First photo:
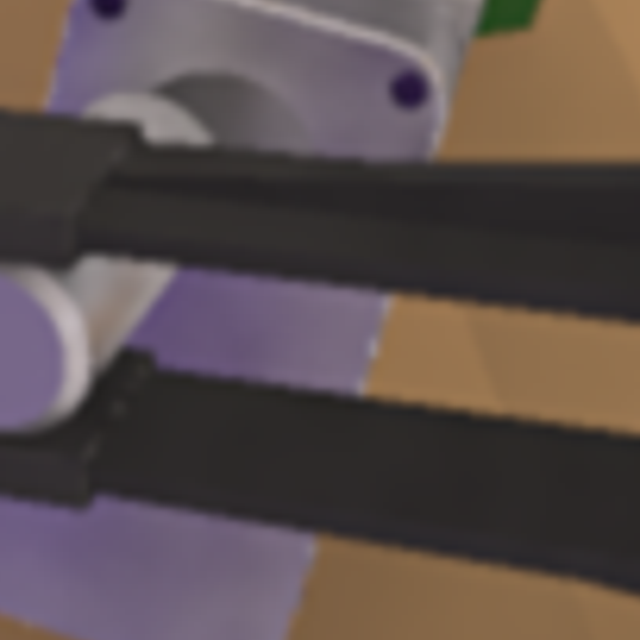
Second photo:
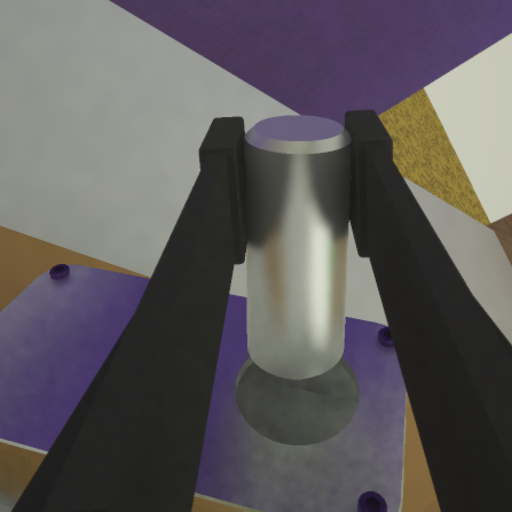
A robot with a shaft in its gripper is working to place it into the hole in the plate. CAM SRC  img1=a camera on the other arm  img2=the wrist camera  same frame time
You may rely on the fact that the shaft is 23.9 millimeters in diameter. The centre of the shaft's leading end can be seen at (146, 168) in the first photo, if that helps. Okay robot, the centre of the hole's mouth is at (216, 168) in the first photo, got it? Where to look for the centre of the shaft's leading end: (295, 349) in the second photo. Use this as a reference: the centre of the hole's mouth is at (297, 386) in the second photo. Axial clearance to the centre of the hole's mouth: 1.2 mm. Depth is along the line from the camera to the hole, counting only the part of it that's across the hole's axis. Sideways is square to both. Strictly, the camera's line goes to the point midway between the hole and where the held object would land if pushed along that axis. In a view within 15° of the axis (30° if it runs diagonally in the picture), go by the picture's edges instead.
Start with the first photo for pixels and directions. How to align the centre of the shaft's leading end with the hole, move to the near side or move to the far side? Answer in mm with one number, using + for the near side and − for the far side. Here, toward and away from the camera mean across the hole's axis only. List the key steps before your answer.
The first photo: tip at (146, 168), hole at (216, 168)
The second photo: tip at (295, 349), hole at (297, 386)
Let g be the gap along the axis, d the offset away from the first photo's camera, and s the offset to the right in the first photo
s ≈ -8.4 mm
In the first photo it looks 4.7 mm out along the axis: 0.4 g + 0.92 d + 0.03 s = 4.7
In the second photo it looks 8.1 mm out along the axis: 0.66 g + 0.32 d - 0.68 s = 8.1
Solving: g = 1.3 mm, d = 4.8 mm
So: 4.8
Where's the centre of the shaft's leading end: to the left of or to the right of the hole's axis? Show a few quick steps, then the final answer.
Tip at (146, 168), hole at (216, 168)
Gap along the axis ≈ 1.2 mm
Pushed straight in, it lands at (148, 165)
Its miss has a component of 60.0 px left
Scale that way ≈ 7.12 px/mm
Offset = 60.0 / 7.12 = 8.4 mm
So: Left
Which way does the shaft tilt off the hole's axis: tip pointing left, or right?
Right
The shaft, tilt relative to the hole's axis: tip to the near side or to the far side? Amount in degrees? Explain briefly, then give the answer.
If it were straight, the shaft would be seen about 25° from end-on
It's seen about 29° from end-on
Its tail end leans 29 - 25 = 4° to the far side, so its tip points to the near side
So: Near side, 4 degrees
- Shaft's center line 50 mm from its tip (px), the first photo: (10, 322)
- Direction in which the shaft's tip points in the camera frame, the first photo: [0.33, -0.30, 0.90]
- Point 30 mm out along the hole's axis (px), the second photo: (302, 279)
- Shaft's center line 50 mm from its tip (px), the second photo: (298, 158)
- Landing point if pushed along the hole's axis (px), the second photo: (295, 353)
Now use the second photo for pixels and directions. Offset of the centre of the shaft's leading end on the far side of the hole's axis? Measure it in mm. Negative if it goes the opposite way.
9.7
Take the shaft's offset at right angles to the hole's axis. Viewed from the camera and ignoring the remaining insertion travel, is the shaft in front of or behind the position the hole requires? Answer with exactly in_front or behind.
behind
